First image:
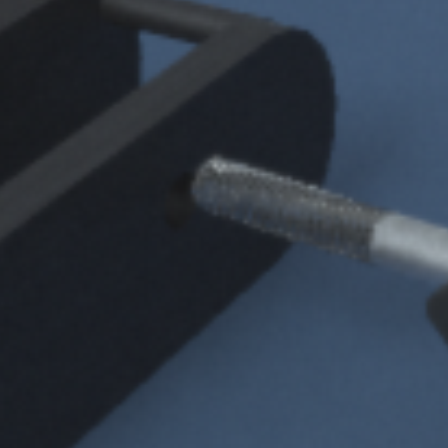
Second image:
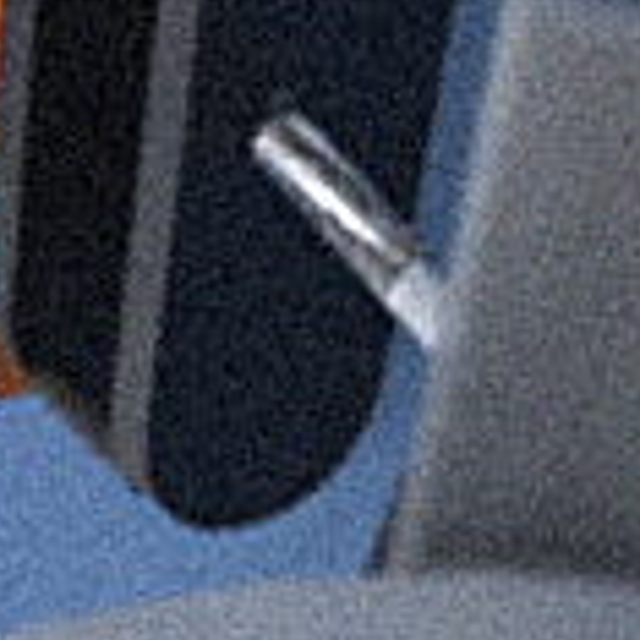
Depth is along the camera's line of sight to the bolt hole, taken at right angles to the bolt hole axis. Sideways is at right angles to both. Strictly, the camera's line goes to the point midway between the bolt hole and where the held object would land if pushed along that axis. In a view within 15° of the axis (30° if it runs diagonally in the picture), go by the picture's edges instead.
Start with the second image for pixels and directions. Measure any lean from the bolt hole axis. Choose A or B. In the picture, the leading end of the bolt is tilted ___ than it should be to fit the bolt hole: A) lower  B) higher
B
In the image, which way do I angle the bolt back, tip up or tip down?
Tip down
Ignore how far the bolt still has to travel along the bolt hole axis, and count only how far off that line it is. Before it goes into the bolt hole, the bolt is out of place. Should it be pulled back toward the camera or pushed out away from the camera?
Pushed out
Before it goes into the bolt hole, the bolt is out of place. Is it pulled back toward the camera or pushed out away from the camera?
Pulled back
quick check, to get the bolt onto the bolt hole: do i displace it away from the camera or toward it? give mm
away from the camera, 2.7 mm
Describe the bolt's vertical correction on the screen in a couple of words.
Move it up
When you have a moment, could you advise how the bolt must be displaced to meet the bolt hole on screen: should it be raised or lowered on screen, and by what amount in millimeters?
Raised, 1.7 mm
